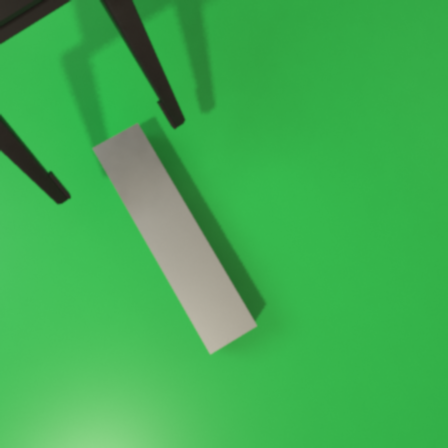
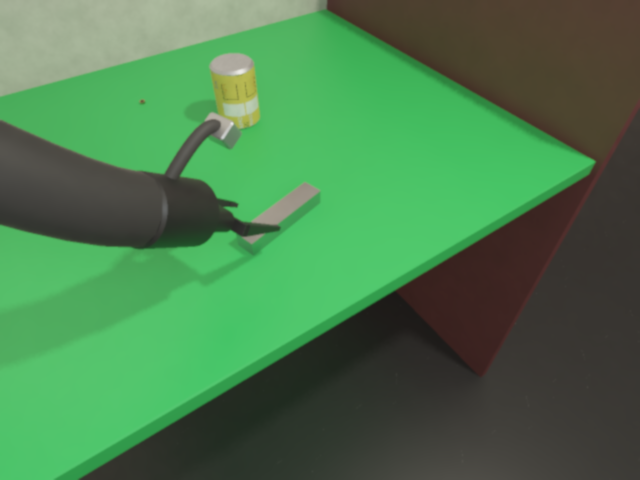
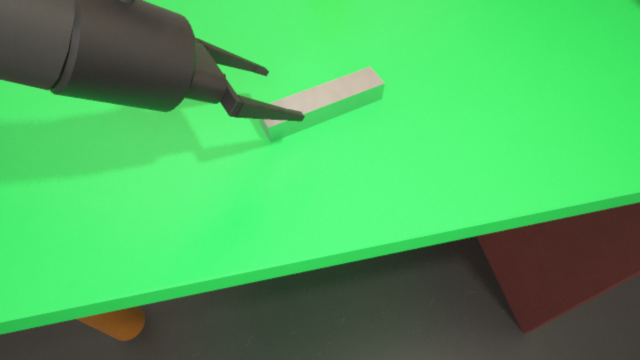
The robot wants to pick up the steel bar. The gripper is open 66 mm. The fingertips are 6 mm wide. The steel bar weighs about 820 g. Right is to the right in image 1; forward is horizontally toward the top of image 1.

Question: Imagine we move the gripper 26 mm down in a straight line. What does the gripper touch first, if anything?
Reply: Nothing
